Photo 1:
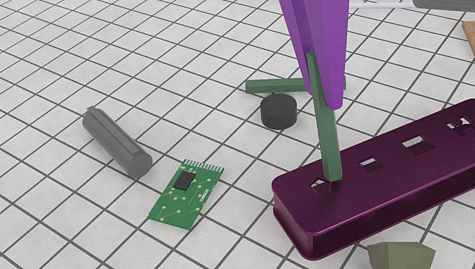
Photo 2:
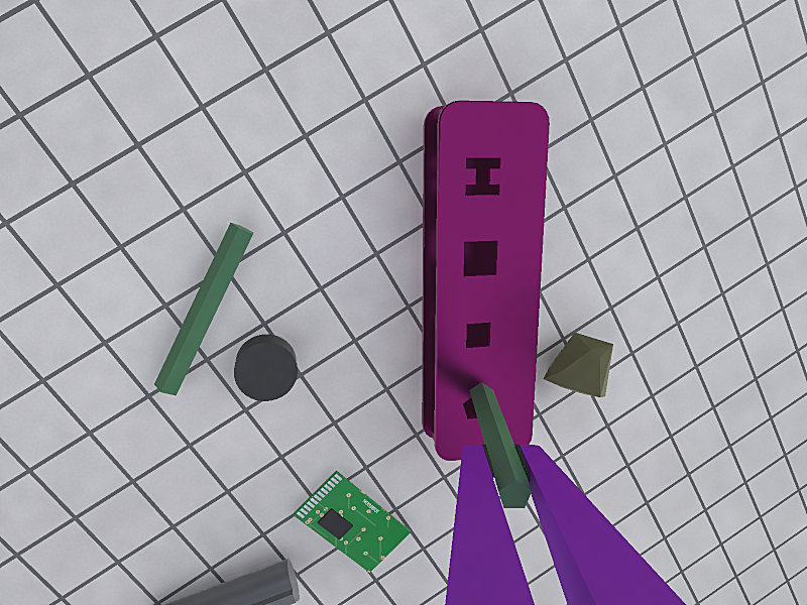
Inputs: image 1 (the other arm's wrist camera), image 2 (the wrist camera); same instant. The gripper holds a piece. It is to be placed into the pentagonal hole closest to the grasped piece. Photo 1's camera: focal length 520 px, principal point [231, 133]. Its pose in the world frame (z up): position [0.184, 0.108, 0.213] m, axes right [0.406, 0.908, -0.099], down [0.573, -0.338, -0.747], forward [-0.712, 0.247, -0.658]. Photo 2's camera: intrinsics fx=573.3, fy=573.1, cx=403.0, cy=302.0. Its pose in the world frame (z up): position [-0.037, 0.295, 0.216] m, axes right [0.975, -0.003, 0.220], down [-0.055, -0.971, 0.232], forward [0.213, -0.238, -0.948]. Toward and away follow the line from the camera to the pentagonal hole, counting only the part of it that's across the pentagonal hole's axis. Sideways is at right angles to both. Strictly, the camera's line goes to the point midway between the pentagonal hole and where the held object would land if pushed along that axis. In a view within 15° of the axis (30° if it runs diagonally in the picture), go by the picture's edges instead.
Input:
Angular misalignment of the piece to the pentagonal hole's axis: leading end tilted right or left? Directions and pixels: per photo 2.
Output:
right
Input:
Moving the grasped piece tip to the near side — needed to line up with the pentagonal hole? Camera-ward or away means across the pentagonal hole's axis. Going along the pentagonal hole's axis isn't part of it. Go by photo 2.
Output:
no
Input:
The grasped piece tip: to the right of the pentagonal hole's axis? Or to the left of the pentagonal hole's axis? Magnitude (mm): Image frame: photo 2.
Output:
right, 4.8 mm
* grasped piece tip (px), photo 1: [334, 176]
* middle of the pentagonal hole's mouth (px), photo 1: [321, 185]
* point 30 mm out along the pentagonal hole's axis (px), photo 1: [322, 139]
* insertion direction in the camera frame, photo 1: [0.10, 0.75, 0.66]
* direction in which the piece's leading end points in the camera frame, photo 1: [0.21, 0.84, 0.50]
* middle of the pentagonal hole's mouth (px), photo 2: [476, 407]
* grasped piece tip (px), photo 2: [481, 393]
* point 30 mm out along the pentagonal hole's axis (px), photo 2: [506, 443]
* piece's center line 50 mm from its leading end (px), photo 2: [504, 464]
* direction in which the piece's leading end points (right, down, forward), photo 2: [-0.01, -0.26, 0.97]
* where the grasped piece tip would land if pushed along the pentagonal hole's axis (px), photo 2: [478, 390]
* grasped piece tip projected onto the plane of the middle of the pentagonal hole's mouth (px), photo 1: [333, 180]
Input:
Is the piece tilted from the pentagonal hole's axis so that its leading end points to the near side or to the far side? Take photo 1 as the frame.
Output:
near side
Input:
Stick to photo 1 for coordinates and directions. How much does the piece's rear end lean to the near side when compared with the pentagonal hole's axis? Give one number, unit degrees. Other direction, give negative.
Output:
-9.6
